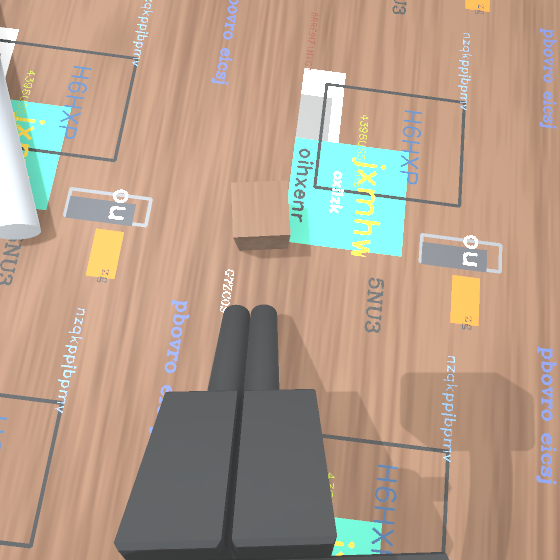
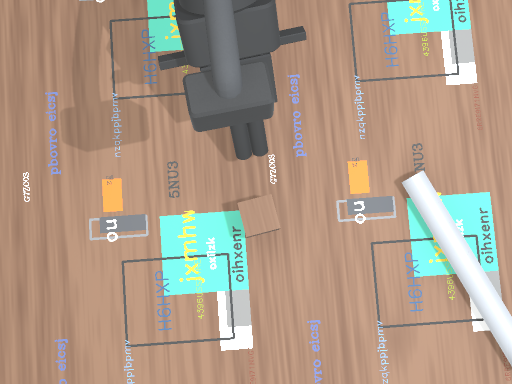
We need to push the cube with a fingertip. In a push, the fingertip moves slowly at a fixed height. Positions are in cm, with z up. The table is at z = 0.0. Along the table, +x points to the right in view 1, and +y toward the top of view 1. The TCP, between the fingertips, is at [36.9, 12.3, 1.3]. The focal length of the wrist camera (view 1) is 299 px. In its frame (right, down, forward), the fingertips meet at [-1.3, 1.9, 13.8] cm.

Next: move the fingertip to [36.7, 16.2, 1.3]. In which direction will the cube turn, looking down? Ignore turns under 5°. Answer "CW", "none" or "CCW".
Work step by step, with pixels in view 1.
The push goes from [250, 321] to [247, 237].
In view 1, it goes mostly up.
The center of mass is at [261, 218].
The push's line passes left of the center of mass.
Pushing up, left of the center of mass, turns it clockwise.
Answer: CW
